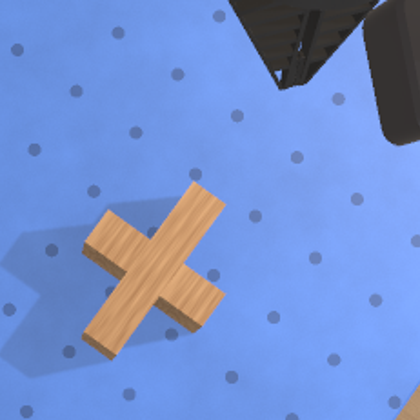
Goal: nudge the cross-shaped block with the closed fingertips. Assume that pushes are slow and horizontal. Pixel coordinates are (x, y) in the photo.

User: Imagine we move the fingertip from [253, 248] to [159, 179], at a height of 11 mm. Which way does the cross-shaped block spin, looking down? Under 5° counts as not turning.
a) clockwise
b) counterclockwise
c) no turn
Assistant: b
